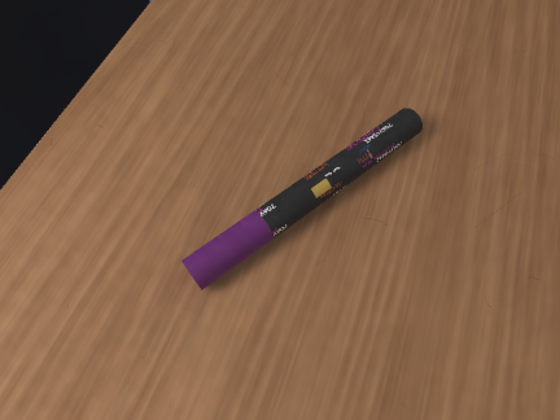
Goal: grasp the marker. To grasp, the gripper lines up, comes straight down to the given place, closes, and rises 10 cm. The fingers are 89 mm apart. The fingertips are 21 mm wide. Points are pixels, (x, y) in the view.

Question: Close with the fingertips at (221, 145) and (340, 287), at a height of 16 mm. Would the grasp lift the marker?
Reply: No
